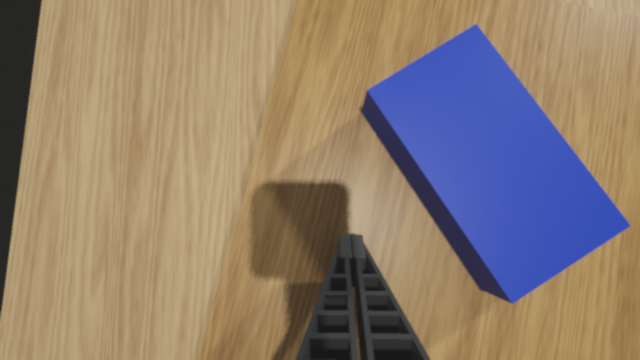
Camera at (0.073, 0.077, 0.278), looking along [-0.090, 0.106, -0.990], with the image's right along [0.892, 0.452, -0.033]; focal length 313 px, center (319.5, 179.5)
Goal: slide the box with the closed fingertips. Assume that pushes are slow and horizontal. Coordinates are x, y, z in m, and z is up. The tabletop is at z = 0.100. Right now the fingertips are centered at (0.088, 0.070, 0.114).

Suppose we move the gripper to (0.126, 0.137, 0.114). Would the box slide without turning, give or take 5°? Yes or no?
Yes
